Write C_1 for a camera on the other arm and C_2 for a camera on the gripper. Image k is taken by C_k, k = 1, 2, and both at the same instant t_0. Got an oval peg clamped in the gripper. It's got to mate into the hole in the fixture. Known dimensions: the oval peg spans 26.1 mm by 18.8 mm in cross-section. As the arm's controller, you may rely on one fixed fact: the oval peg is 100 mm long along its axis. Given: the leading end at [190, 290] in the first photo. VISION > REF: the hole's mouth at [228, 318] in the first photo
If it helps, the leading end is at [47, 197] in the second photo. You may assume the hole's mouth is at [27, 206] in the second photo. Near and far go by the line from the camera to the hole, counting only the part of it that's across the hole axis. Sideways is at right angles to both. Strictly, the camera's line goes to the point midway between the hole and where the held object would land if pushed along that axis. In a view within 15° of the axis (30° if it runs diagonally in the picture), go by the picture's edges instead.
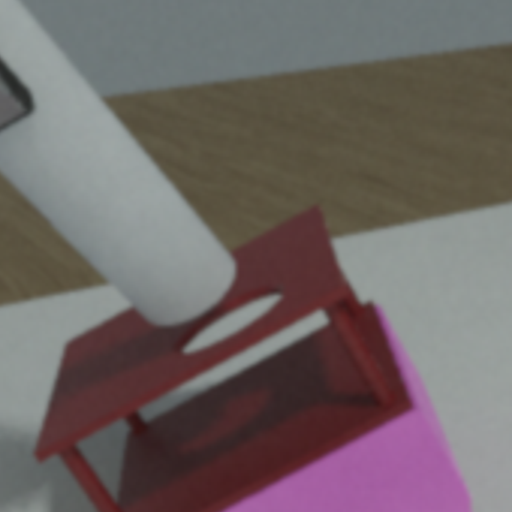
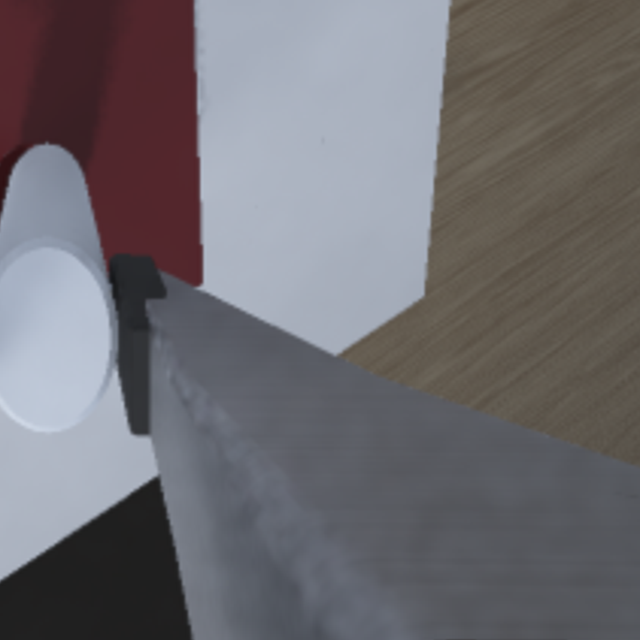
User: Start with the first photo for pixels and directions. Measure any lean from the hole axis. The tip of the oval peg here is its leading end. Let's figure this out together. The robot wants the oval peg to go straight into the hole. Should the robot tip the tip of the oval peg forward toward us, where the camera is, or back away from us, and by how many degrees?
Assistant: Forward toward us, 31 degrees.
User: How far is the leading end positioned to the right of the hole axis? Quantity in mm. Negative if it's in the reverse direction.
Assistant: -4.3
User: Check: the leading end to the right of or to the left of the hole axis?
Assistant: left
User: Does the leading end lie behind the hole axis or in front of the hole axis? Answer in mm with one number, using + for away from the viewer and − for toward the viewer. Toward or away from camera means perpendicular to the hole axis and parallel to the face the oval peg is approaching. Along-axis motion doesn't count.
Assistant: -0.5
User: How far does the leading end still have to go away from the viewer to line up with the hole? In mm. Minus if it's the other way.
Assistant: 0.5
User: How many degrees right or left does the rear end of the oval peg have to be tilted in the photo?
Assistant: 7° right.
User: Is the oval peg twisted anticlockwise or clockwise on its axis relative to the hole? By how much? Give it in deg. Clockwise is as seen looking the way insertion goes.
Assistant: 3° clockwise
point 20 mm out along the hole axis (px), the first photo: [187, 251]
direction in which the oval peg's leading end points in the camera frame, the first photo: [0.37, 0.52, 0.77]
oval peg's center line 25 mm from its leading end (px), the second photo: [47, 219]
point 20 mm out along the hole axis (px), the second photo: [72, 221]
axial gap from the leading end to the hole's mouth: 11.4 mm
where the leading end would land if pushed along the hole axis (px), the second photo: [23, 190]
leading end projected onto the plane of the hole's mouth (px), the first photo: [213, 327]
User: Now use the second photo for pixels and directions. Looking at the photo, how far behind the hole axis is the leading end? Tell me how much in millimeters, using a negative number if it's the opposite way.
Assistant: -2.8
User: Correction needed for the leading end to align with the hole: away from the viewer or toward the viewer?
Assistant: away
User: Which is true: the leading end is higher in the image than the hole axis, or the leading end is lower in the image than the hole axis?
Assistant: higher
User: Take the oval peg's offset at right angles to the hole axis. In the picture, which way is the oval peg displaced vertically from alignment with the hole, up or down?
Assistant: Up
